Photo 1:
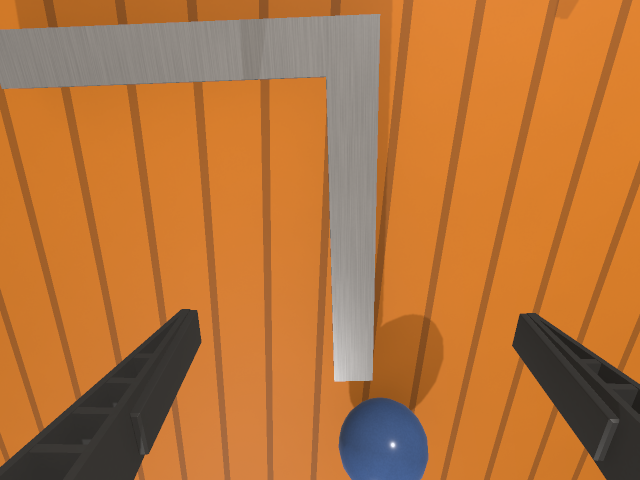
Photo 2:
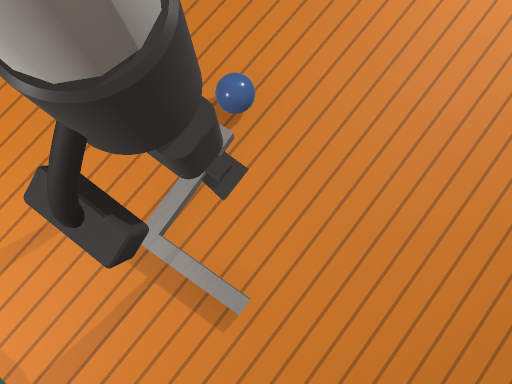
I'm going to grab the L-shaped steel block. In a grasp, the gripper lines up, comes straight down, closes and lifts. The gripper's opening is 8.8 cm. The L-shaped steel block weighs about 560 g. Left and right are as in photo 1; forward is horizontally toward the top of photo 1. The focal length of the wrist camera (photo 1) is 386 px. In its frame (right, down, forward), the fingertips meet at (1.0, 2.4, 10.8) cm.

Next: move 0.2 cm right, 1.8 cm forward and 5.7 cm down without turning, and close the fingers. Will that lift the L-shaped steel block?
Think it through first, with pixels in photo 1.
Open fingertips: (243, 205) and (463, 207)
Their height above the table: 0.6 cm
Way in: clear.
The fingers overlap it by 1.1 cm from their tips.
Width at the pads: 1.7 cm
Once gripped, the pads press on it head-on.
Weight: about 560 g
Center of mass: (279, 158), 3.3 cm horizontally from the middle of where it's gripped
The pads can hold that.
Answer: Yes

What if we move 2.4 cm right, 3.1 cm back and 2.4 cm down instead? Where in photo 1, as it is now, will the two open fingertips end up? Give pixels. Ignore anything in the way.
(293, 359) and (534, 362)

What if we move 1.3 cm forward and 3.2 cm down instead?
(223, 239) and (479, 242)
